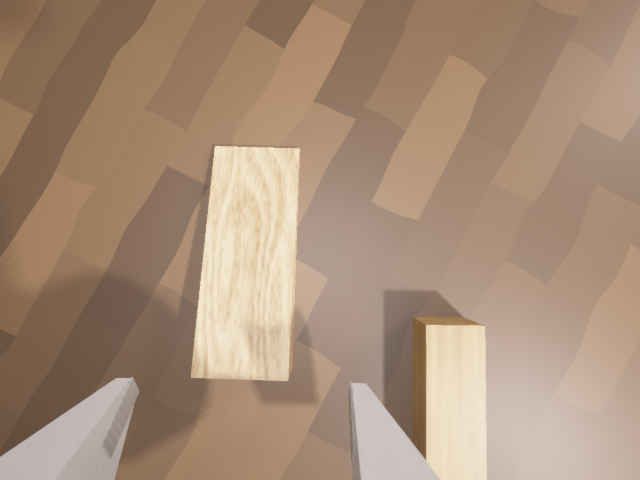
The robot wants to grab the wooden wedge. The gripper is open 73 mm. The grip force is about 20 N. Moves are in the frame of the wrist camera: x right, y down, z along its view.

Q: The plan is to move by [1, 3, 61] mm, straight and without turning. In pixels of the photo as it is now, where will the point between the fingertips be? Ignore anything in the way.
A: [267, 347]

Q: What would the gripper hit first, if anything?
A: The table
